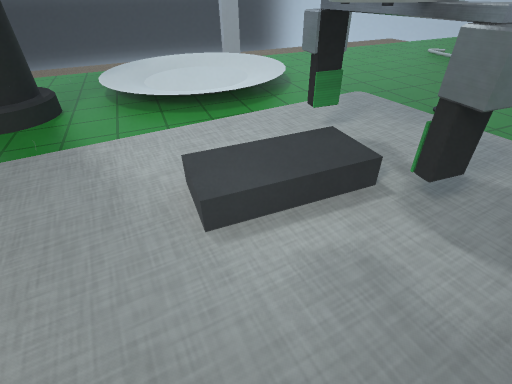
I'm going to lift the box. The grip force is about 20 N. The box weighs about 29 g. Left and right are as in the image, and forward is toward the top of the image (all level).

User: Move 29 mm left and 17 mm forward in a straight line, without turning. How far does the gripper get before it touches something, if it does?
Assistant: All the way
